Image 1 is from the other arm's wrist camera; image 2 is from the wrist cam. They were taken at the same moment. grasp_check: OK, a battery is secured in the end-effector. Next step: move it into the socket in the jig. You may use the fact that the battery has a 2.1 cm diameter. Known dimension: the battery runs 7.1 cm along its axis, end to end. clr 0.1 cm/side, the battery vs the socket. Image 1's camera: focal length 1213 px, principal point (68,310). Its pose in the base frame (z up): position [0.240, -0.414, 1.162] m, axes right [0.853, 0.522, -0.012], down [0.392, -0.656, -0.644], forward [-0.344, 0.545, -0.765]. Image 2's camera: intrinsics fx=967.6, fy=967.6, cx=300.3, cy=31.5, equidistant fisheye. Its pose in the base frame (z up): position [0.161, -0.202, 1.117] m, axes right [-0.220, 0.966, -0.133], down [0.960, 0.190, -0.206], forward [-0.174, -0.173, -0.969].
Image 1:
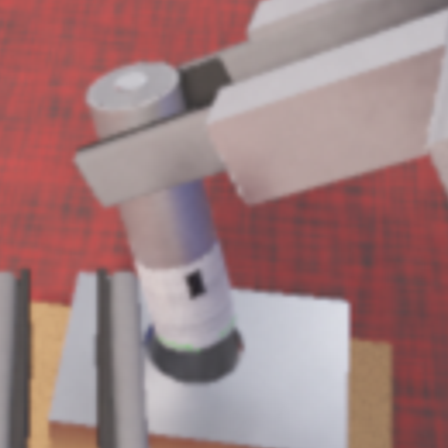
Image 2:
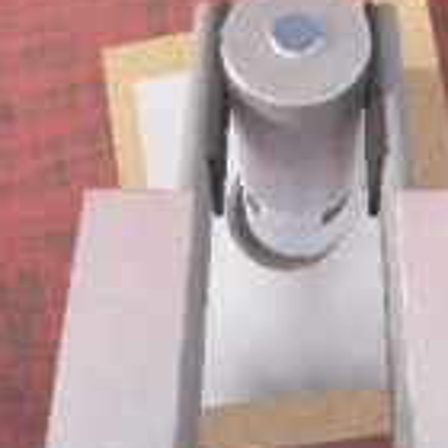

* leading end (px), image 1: (196,324)
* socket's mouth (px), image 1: (193,344)
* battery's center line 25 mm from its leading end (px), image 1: (175,246)
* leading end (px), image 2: (297,207)
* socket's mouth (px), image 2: (286,210)
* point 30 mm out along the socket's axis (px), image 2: (261,206)
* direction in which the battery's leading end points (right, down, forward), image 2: [0.00, 0.50, 0.86]
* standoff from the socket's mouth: 4.6 mm
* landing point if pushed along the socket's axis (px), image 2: (300,208)
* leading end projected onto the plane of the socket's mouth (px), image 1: (195,335)
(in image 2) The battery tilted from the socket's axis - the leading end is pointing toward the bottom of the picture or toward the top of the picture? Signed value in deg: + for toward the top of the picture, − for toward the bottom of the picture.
-18
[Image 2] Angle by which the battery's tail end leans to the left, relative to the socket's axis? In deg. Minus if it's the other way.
-7
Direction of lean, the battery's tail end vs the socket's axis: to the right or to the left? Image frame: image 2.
right
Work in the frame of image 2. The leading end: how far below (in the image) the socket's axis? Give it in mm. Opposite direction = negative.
-0.4
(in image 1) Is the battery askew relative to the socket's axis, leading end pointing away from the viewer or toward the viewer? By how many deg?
11° toward
